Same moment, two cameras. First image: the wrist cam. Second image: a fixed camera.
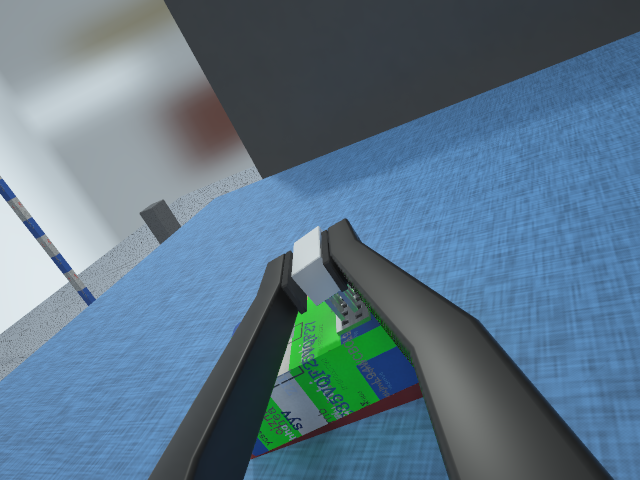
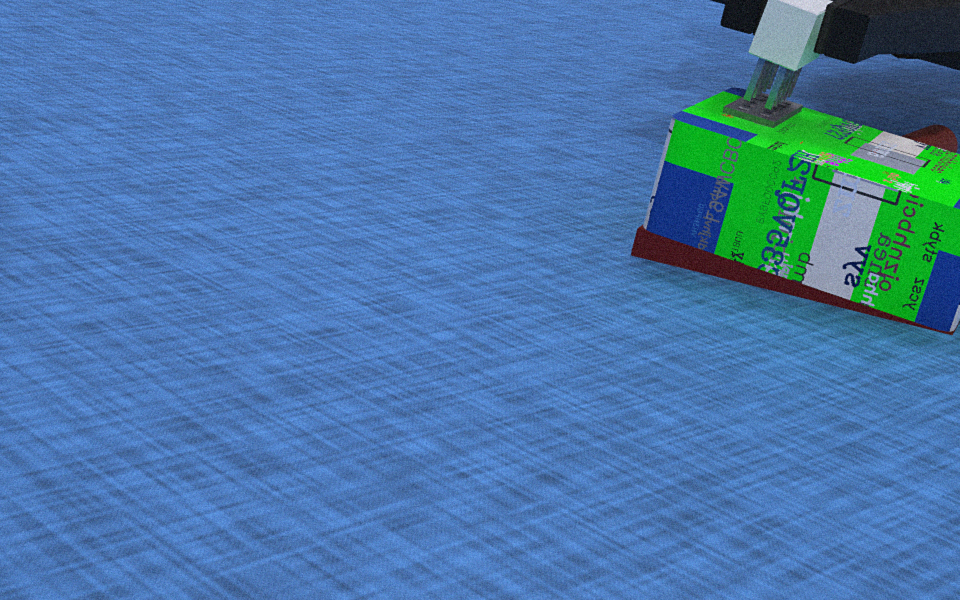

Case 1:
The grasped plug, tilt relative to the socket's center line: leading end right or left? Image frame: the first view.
Right
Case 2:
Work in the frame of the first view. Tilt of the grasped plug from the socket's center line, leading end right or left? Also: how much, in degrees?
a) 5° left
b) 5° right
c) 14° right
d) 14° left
b
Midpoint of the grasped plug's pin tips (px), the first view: [347, 299]
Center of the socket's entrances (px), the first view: [350, 303]
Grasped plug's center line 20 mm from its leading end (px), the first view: [311, 256]
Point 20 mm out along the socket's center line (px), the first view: [320, 257]
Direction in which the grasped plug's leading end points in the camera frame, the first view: [0.60, 0.73, 0.32]
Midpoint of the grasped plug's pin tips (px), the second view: [767, 97]
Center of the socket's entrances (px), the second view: [764, 105]
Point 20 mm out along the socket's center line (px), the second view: [788, 20]
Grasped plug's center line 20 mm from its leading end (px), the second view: [800, 14]
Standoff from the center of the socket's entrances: 0.002 m
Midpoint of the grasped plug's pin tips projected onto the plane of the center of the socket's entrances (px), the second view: [765, 105]
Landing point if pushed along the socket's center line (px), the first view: [350, 303]
